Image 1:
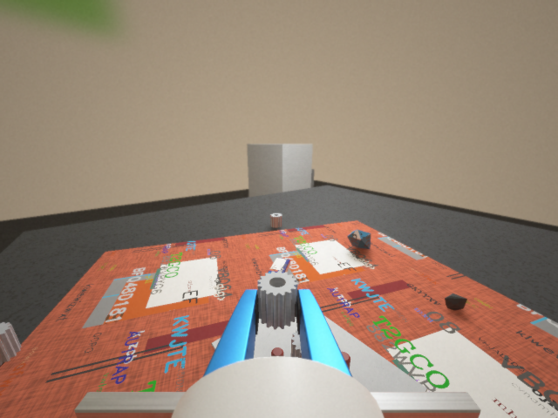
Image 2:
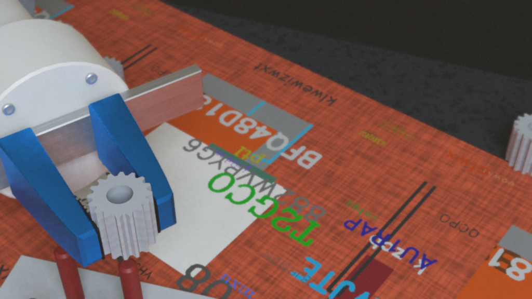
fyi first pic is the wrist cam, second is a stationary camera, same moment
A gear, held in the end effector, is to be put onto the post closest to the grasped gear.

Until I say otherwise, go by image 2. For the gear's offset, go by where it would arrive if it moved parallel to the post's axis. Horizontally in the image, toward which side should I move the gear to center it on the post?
The left.
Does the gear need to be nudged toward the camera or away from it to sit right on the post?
Away from it
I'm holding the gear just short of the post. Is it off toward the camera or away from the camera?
It's off toward the camera.
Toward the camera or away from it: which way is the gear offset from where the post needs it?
Toward
